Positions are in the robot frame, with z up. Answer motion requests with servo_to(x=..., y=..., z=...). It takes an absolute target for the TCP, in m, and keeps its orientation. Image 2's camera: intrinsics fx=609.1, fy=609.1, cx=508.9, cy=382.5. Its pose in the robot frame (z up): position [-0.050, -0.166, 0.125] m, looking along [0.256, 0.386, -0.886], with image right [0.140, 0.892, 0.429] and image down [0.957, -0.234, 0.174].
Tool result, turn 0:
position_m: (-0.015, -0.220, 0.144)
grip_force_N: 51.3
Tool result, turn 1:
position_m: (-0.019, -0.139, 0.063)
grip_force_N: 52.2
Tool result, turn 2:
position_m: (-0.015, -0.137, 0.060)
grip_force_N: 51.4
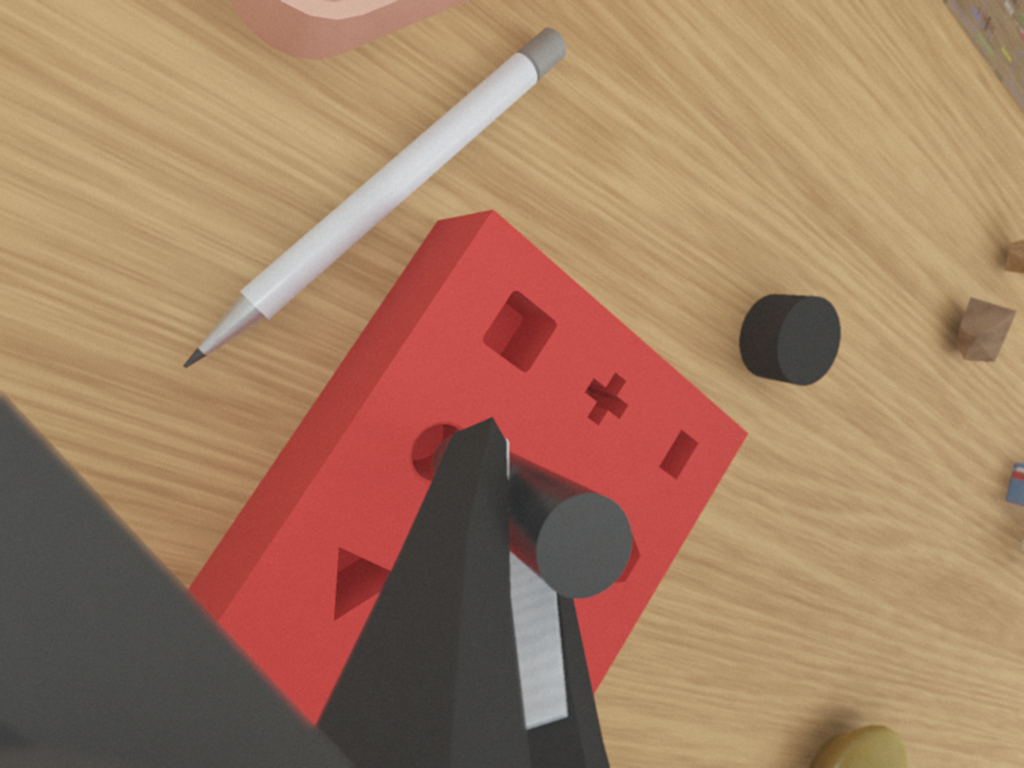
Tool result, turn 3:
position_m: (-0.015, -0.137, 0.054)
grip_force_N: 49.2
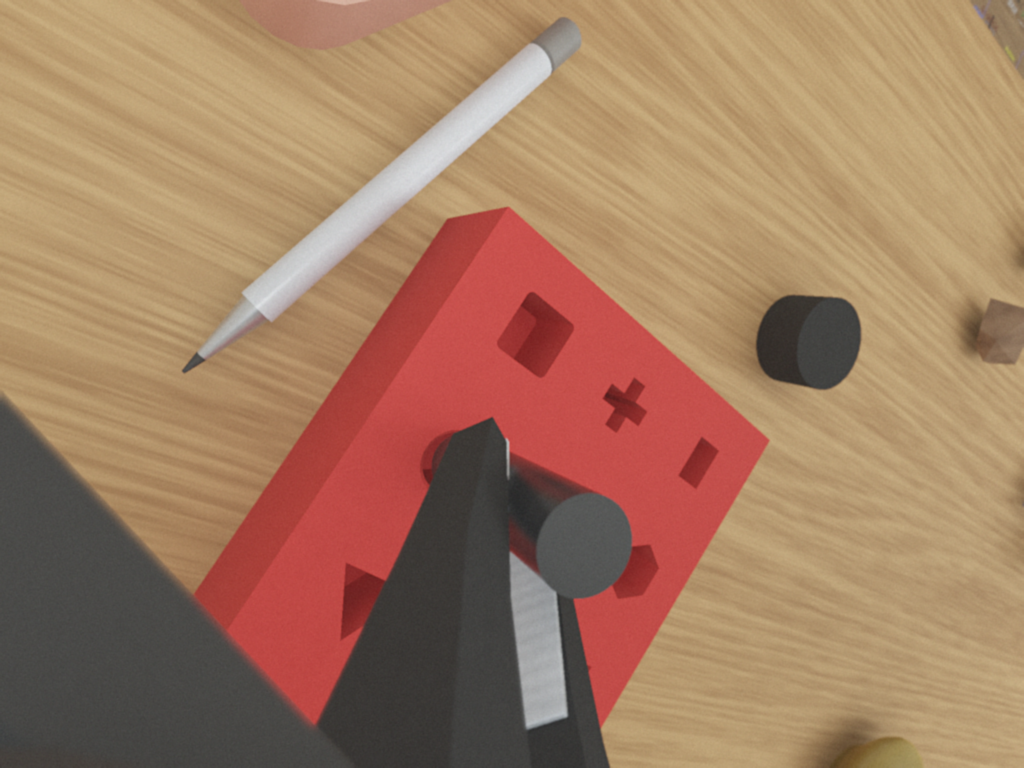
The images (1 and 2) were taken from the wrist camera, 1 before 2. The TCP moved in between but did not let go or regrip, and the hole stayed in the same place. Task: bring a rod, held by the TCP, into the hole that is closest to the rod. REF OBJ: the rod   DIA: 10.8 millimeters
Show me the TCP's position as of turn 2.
(-0.015, -0.137, 0.060)

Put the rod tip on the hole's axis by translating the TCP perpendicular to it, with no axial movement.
servo_to(x=-0.014, y=-0.138, z=0.054)
